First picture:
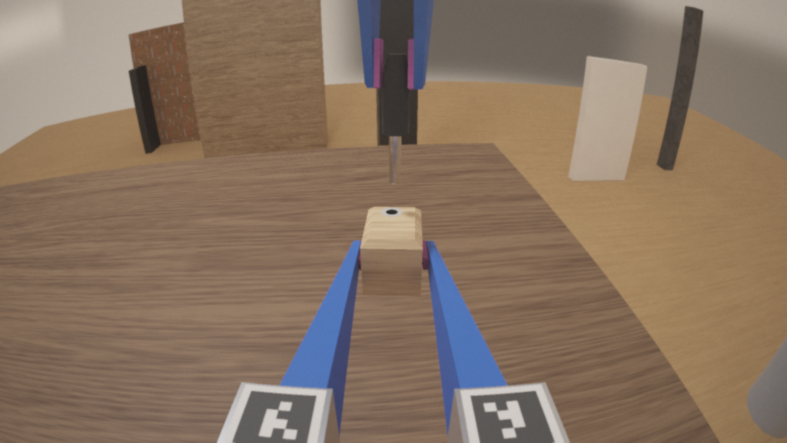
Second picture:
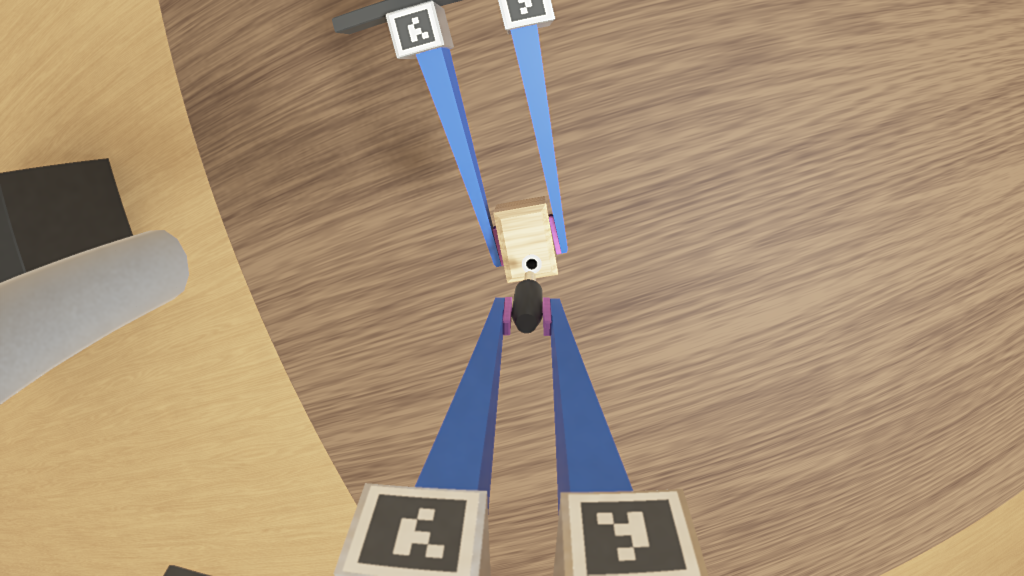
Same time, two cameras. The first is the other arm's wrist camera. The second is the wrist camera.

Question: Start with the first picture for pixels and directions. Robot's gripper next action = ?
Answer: Move the held part 1 mm left and 1 mm closer to the camera. Then slide it straight in.
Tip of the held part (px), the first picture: (394, 182)
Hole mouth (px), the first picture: (391, 212)
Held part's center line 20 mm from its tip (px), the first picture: (395, 127)
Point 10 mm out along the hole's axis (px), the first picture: (391, 186)
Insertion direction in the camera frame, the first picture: [0.00, 0.88, 0.47]
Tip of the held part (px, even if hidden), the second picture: (529, 275)
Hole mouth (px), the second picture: (531, 264)
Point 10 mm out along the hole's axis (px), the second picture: (531, 271)
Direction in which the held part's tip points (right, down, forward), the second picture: [0.05, -0.32, 0.95]
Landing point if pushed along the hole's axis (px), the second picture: (529, 267)
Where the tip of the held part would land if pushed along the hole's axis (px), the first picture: (394, 210)
